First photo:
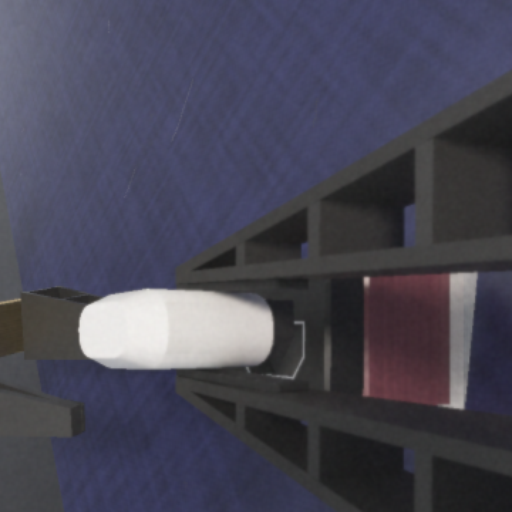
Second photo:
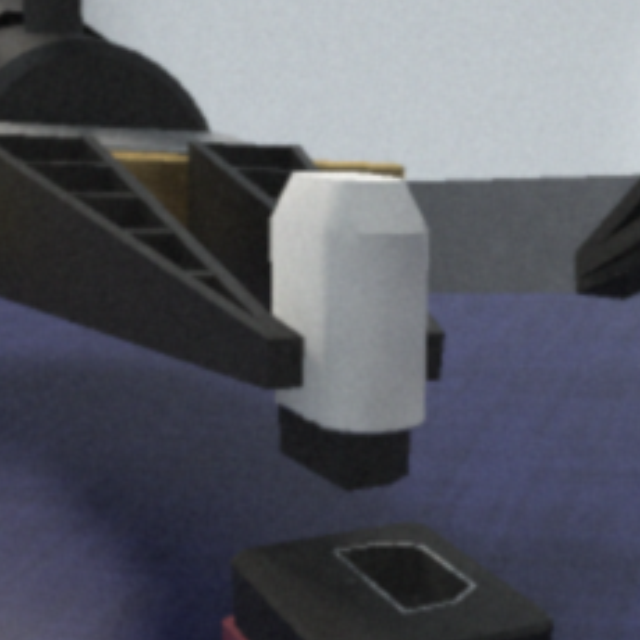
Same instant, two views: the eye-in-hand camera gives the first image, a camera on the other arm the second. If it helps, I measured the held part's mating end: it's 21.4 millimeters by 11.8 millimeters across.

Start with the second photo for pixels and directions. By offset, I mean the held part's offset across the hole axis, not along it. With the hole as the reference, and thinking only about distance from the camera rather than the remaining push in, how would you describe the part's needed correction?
Closer to the camera
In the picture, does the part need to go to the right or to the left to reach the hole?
It needs to go to the right.
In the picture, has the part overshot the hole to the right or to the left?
It has overshot to the left.
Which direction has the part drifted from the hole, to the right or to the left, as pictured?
It has drifted to the left.
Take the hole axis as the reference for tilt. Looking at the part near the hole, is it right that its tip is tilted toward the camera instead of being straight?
Yes
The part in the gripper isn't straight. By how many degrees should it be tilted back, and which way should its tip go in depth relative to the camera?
3°, tip away from the camera
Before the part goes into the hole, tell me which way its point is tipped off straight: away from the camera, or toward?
Toward
